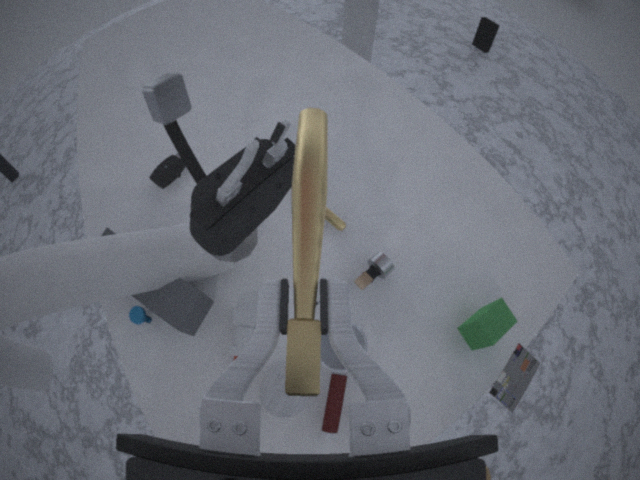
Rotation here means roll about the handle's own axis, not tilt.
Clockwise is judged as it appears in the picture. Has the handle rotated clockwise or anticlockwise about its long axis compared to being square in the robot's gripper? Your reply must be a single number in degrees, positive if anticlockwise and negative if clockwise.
-4
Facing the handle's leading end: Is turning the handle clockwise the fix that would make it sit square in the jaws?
yes
